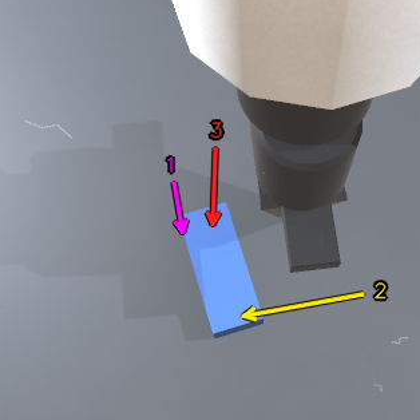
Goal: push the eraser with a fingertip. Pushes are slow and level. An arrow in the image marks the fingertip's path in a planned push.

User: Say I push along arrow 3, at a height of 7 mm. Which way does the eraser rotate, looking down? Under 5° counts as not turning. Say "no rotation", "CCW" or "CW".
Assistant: no rotation
